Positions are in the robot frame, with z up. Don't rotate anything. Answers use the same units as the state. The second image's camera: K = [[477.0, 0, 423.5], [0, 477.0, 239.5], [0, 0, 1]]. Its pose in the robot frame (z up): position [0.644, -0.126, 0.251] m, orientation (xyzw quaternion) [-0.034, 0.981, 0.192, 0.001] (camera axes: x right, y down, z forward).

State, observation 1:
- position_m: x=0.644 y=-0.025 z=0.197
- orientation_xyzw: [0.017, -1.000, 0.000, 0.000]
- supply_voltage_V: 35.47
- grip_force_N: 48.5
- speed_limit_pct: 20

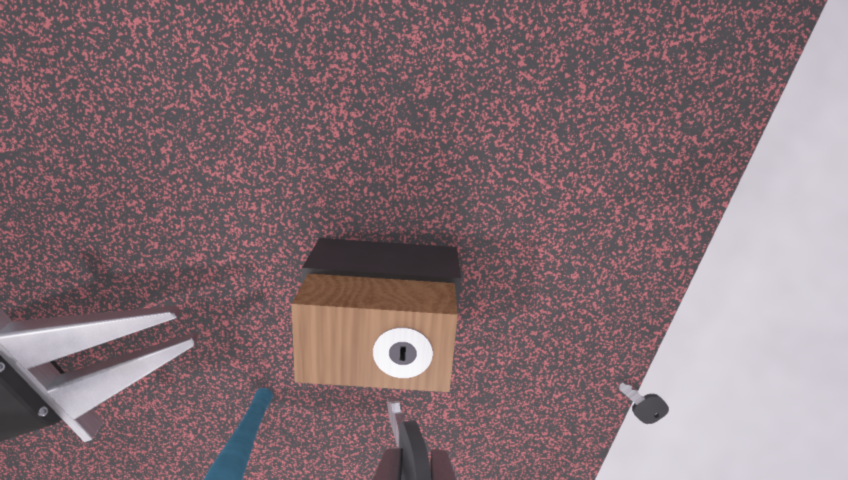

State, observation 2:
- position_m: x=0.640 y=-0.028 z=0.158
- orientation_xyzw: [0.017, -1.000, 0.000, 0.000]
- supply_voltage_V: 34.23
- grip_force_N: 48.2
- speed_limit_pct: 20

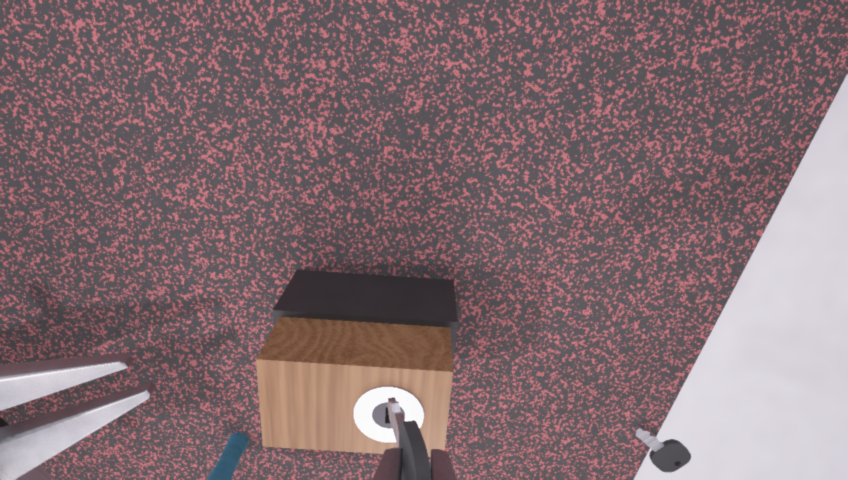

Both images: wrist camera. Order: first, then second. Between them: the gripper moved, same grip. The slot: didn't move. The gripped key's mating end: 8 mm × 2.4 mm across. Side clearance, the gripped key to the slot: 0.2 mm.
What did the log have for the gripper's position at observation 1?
x=0.644 y=-0.025 z=0.197

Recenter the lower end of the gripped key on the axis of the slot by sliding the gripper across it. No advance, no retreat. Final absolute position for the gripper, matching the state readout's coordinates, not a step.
x=0.642 y=0.010 z=0.158

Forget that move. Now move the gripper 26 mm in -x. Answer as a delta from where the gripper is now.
x=-0.026 y=0.000 z=0.000
